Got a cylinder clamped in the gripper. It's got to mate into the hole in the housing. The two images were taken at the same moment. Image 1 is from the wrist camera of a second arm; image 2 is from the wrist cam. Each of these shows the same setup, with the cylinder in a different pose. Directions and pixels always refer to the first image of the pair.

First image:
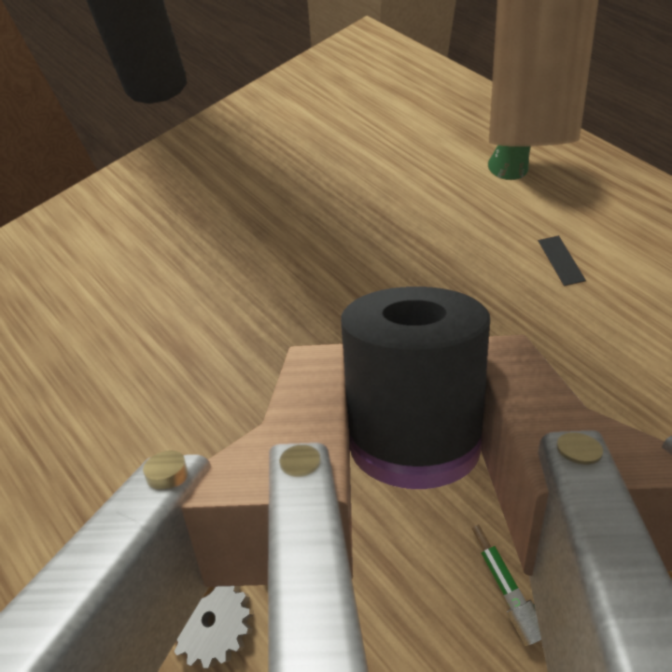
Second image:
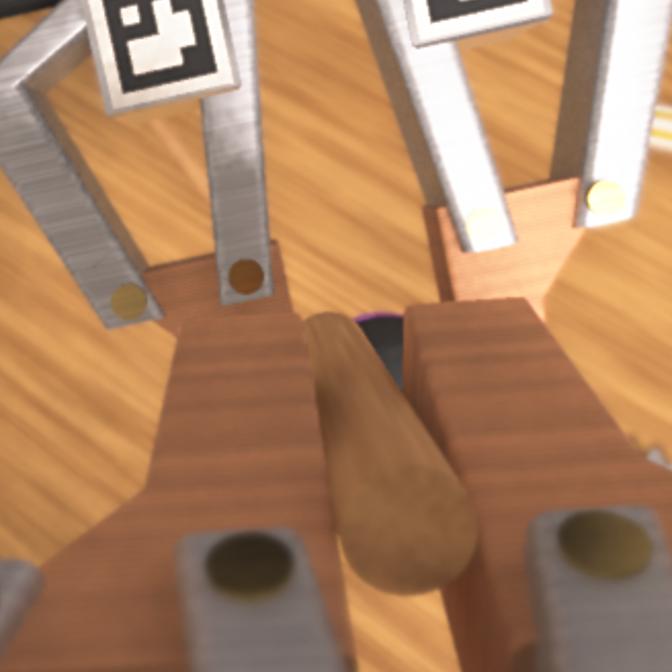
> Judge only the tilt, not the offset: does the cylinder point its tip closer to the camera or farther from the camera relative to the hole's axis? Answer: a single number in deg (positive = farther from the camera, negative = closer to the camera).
0.0
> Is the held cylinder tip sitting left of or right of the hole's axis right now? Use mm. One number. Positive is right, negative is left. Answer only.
11.7

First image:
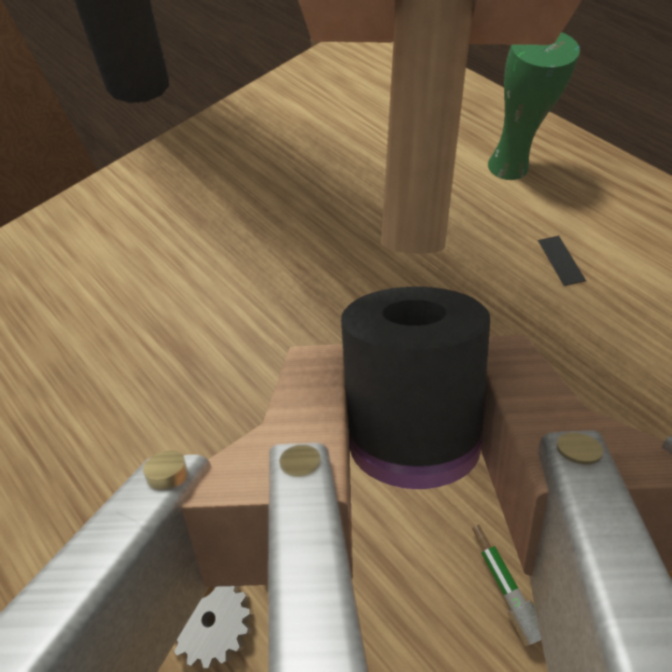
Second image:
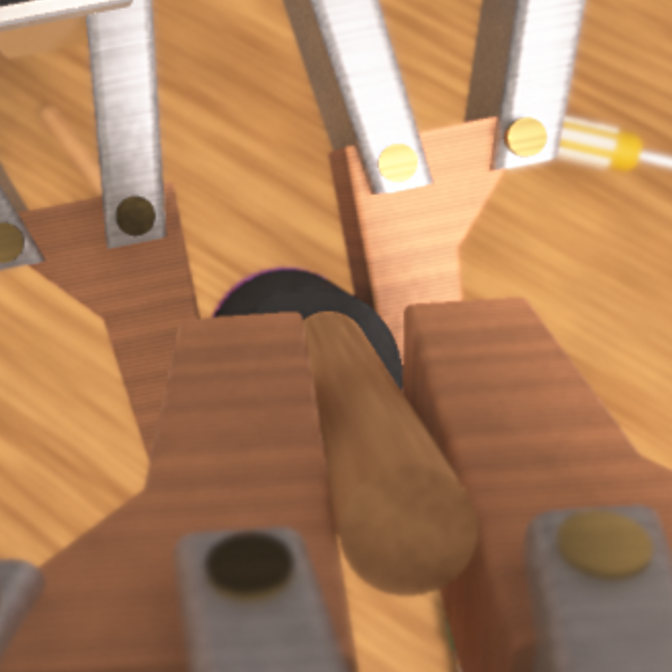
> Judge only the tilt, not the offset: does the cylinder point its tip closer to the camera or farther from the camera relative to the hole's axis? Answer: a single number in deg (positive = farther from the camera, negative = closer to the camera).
-1.2
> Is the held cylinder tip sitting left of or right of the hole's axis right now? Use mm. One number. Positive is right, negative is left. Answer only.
-0.1

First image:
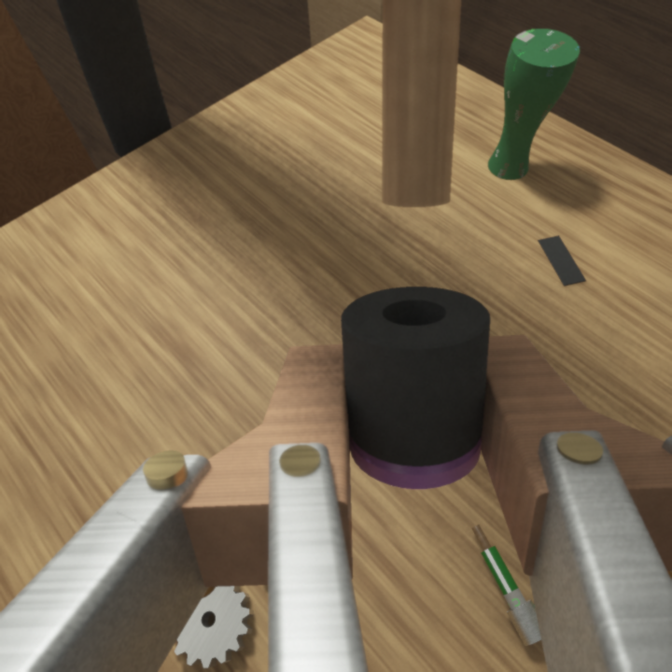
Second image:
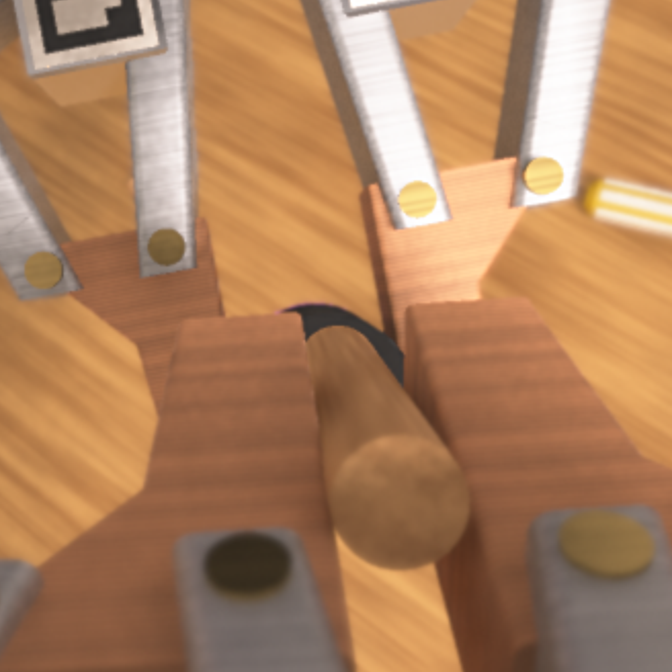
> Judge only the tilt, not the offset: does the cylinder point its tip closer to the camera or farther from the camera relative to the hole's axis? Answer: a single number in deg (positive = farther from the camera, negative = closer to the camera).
-2.1
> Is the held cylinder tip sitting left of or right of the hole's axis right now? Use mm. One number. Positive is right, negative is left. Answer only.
0.2

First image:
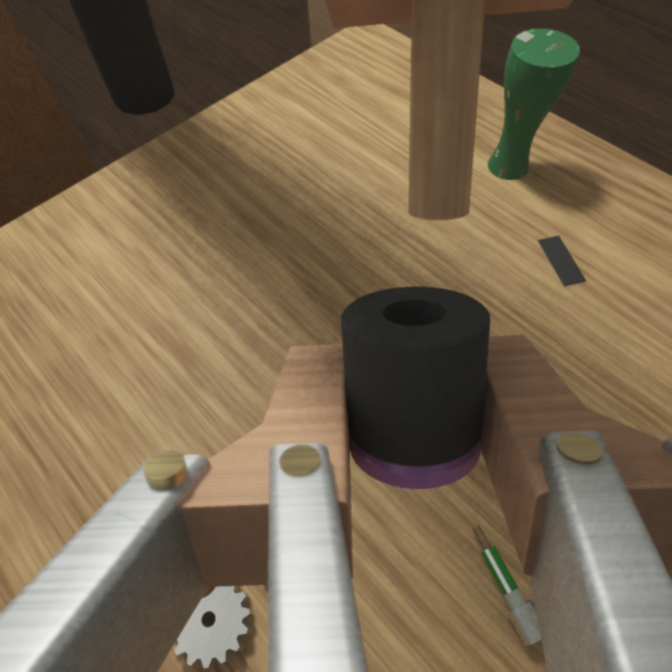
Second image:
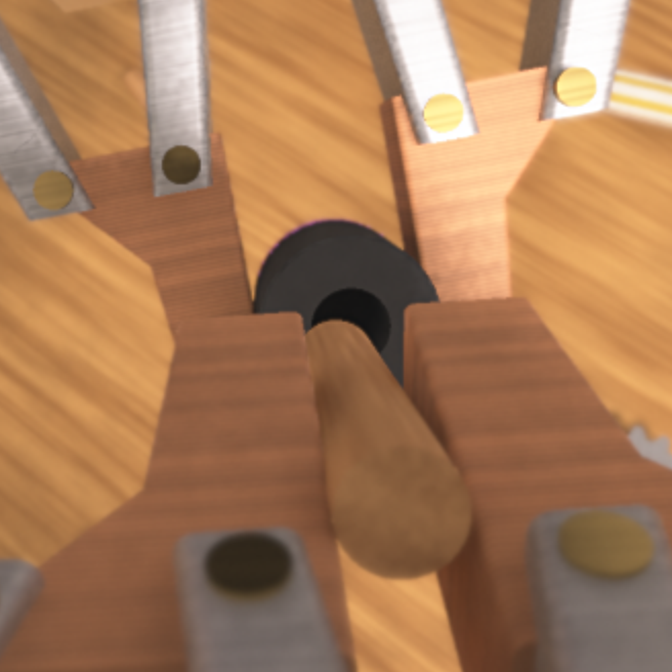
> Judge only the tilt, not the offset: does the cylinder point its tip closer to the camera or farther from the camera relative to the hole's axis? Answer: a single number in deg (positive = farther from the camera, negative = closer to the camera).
2.3
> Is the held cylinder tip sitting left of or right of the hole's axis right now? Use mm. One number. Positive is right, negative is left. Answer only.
3.0

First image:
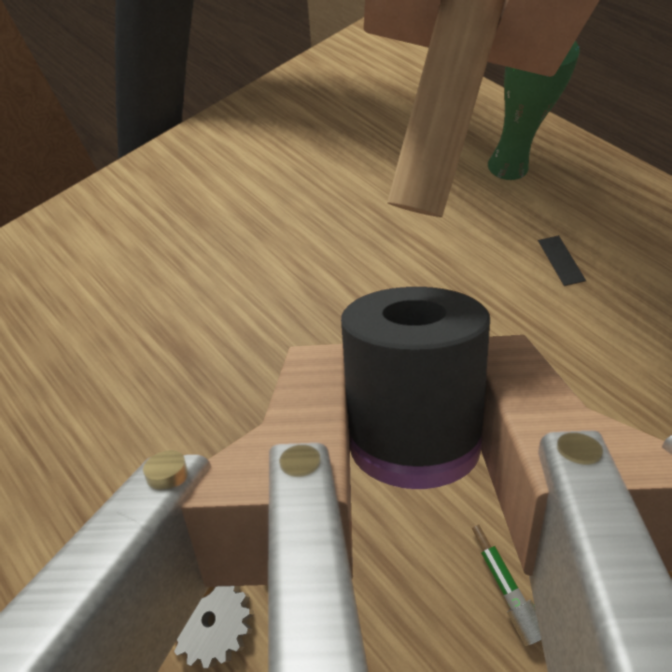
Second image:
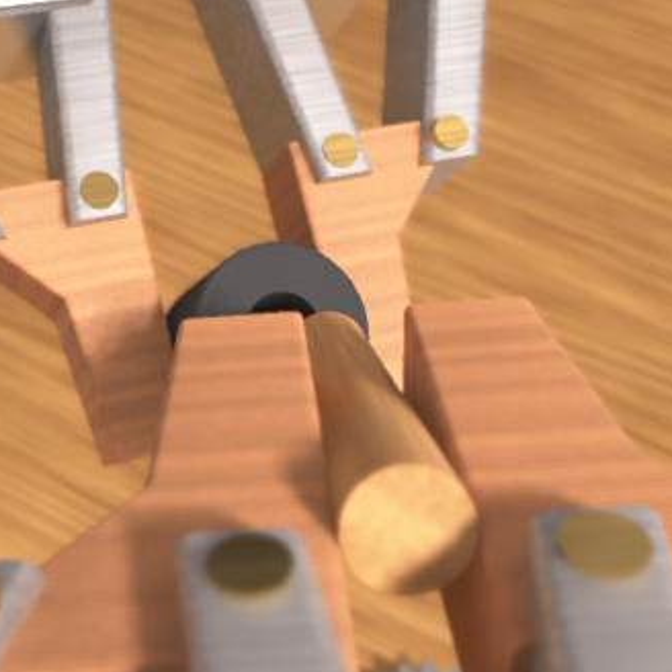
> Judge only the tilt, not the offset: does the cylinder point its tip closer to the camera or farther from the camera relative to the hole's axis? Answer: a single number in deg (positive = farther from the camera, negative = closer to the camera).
-17.8
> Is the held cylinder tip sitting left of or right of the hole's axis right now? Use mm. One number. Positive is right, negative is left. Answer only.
0.1

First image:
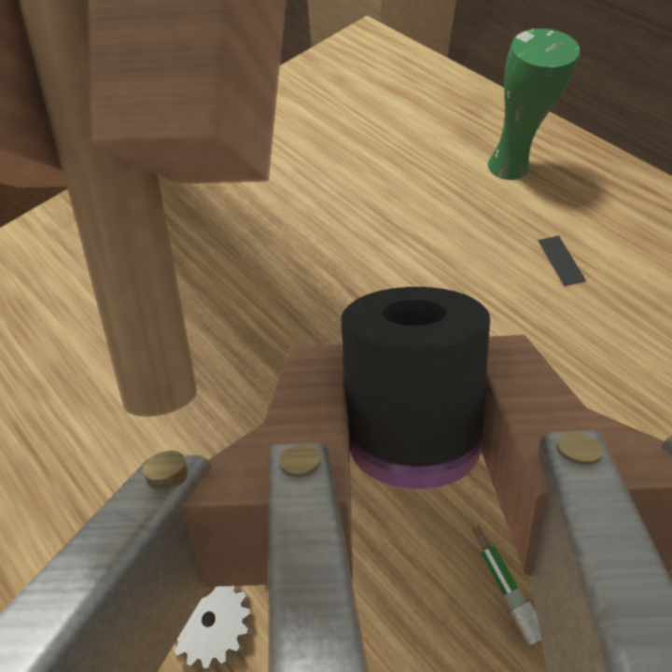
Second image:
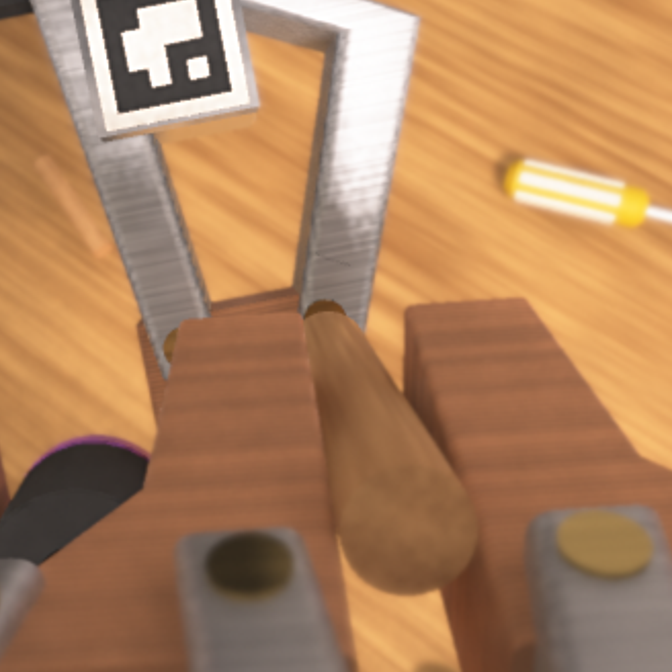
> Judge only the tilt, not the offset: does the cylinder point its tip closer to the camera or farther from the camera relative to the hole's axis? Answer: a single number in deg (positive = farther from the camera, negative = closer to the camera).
-1.2
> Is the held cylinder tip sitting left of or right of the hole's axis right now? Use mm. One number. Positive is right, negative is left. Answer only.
-31.2
